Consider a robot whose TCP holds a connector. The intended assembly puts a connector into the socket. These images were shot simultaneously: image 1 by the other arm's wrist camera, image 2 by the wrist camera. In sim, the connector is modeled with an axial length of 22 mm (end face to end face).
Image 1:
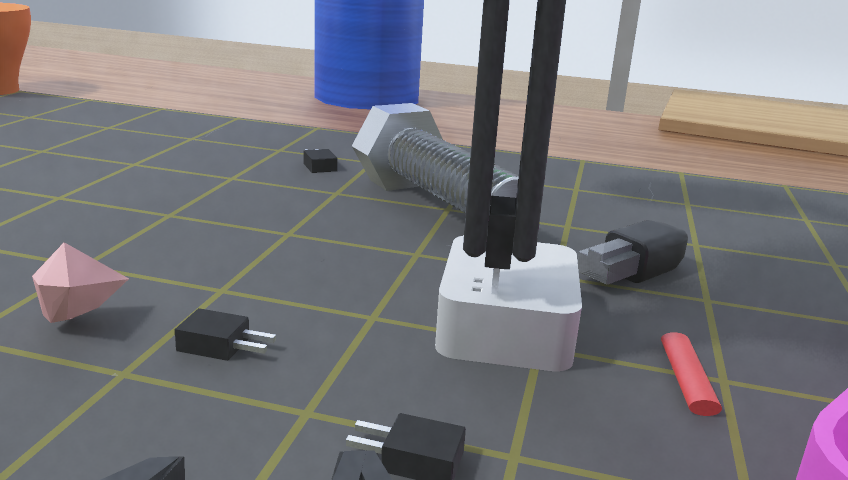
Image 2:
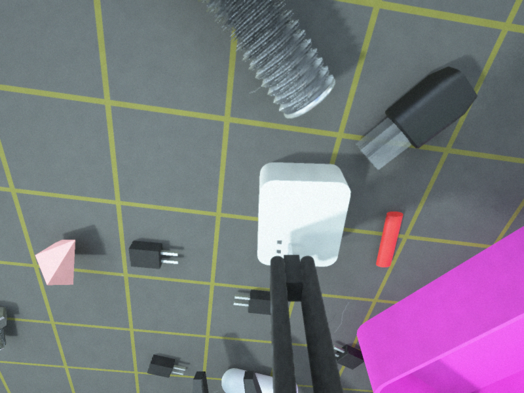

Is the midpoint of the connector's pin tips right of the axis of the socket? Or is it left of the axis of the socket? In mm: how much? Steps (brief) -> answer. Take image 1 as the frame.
Tip at (494, 287), socket at (477, 284)
Gap along the axis ≈ 0.3 mm
Pushed straight in, it lands at (494, 288)
Its miss has a component of 17.0 px right
Scale that way ≈ 4.03 px/mm
Offset = 17.0 / 4.03 = 4.2 mm
=> right, 4.2 mm

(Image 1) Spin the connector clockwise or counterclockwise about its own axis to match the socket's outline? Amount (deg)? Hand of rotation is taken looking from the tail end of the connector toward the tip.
clockwise, 2°

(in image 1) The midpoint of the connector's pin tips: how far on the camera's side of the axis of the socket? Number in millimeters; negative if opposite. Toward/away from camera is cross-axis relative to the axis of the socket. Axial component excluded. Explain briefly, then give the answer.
Image 1: tip at (494, 287), socket at (477, 284)
Image 2: tip at (289, 250), socket at (279, 247)
Let g be the gap along the axis, d the offset away from image 1's camera, and s the offset to the right in image 1
s ≈ 4.2 mm
In image 1 it looks -0.2 mm out along the axis: 0.9 g + 0.44 d - 0.01 s = -0.2
In image 2 it looks 1.4 mm out along the axis: 0.65 g - 0.76 d + 0.07 s = 1.4
Solving: g = 0.4 mm, d = -1.1 mm
=> 1.1
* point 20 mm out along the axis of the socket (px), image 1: (484, 209)
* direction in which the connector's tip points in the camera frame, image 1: [-0.05, 0.90, 0.44]
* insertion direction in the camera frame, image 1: [-0.06, 0.92, 0.39]
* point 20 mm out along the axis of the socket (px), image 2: (282, 282)
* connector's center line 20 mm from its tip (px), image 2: (293, 287)
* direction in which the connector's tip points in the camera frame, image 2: [0.00, -0.56, 0.83]
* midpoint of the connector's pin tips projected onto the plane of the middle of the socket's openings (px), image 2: (289, 249)

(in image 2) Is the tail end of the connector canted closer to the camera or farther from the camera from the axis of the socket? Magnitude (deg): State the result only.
farther, 3°
